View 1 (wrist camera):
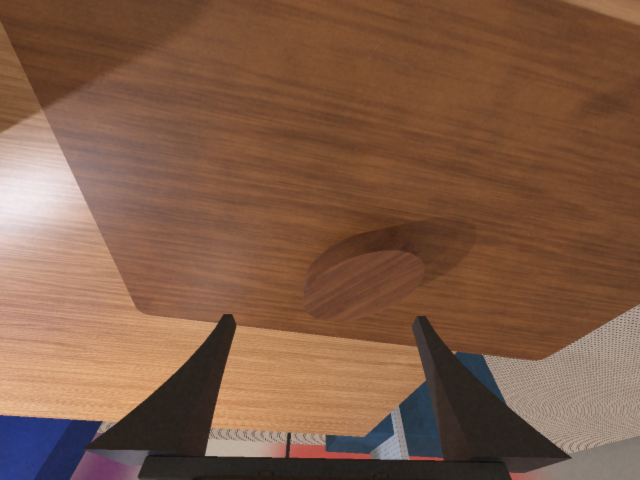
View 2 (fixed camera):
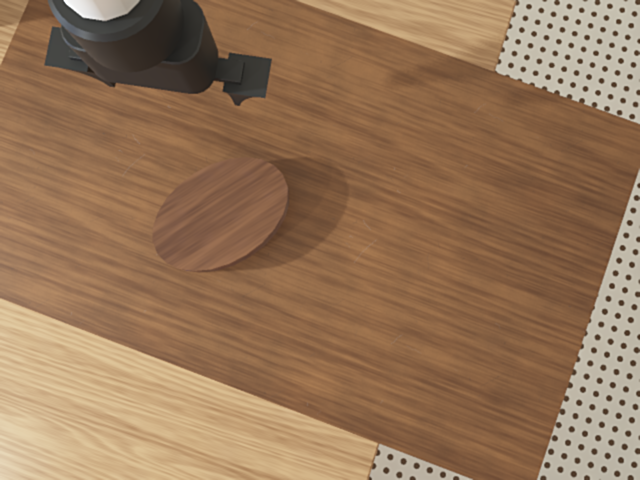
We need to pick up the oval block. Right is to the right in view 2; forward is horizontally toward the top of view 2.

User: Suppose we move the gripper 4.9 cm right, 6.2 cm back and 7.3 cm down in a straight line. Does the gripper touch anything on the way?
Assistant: No.
